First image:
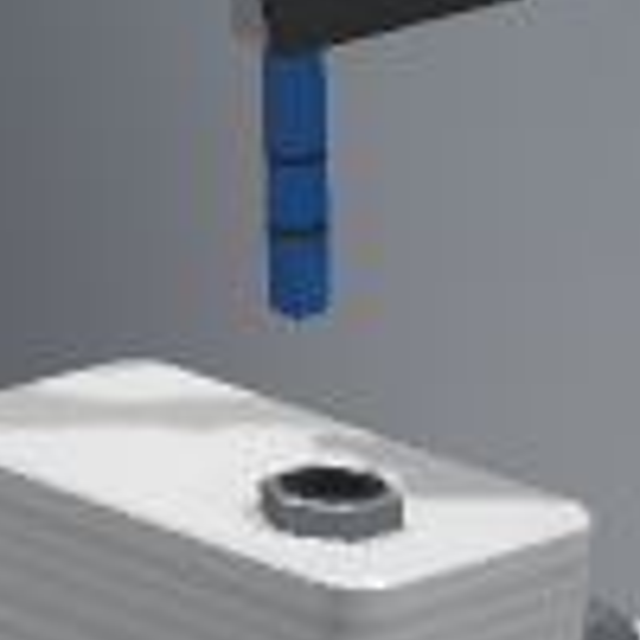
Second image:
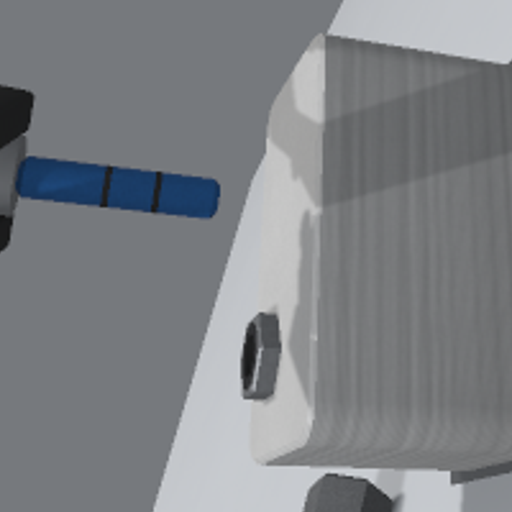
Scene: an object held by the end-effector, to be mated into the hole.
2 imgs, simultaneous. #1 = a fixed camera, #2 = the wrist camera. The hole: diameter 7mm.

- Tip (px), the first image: (300, 311)
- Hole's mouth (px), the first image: (332, 485)
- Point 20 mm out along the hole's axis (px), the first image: (345, 290)
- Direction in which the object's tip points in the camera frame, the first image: [0.06, 0.93, 0.37]
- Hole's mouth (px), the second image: (249, 355)
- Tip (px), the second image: (218, 199)
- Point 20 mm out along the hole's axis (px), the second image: (124, 347)
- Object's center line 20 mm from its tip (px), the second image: (86, 184)
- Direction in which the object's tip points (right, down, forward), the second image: [0.96, 0.15, 0.22]
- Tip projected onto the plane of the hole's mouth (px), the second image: (280, 206)
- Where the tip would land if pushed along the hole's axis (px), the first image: (294, 404)
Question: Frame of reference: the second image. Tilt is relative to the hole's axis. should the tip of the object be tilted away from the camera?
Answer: yes
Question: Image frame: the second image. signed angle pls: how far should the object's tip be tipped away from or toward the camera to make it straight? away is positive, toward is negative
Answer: +5°
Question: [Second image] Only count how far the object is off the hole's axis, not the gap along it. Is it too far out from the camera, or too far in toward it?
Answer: Too far in toward the camera, 10 mm.
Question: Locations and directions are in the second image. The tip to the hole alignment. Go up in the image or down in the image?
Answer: Down
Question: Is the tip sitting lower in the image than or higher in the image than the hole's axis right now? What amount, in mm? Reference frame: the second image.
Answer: 24 mm higher
